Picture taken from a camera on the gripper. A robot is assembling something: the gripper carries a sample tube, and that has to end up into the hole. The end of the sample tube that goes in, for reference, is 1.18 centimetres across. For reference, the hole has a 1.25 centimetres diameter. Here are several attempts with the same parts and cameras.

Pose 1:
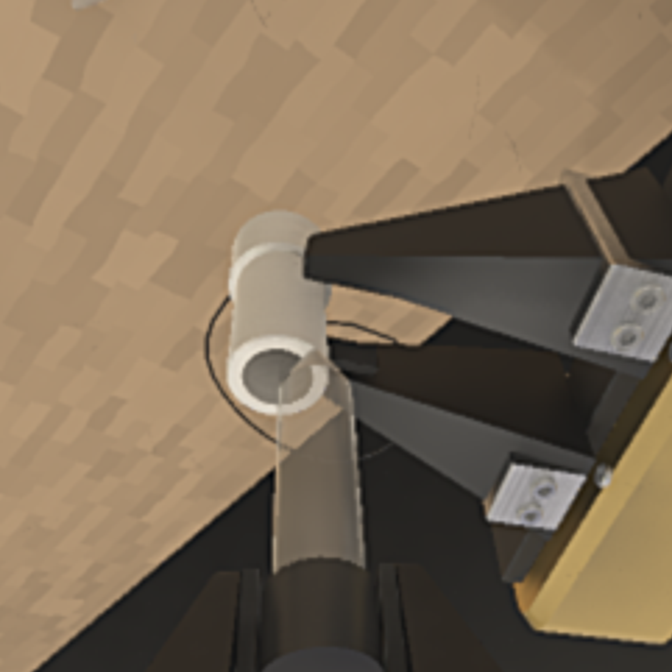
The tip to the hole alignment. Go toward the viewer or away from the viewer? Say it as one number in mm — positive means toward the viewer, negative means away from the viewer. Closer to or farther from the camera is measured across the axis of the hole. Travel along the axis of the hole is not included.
-5

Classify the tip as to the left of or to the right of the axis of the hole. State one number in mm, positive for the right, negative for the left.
6

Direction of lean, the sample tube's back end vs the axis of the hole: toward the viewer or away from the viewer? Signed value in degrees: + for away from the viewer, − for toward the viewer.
0.0
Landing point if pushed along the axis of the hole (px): (314, 355)

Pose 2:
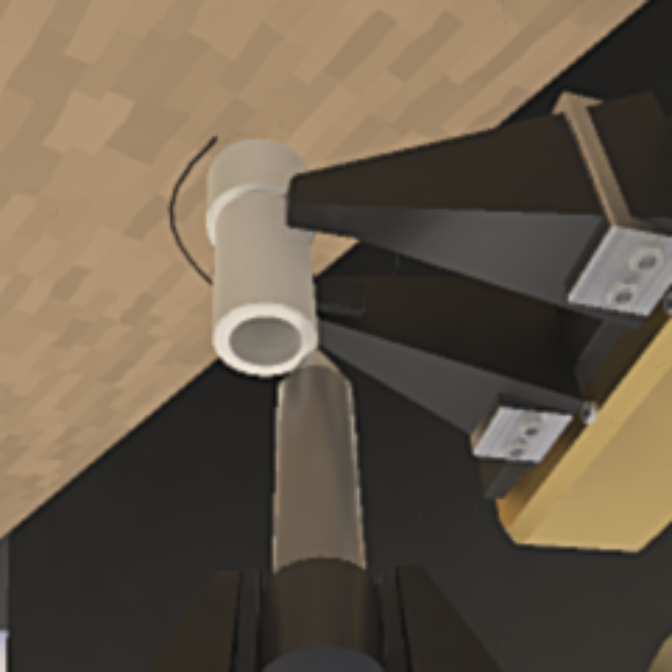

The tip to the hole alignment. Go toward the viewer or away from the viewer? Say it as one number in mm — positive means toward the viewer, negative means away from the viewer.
2

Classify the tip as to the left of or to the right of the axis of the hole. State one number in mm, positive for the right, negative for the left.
8

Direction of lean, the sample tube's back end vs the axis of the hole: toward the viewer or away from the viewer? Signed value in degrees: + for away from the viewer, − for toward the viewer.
-12.1
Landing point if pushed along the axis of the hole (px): (313, 347)
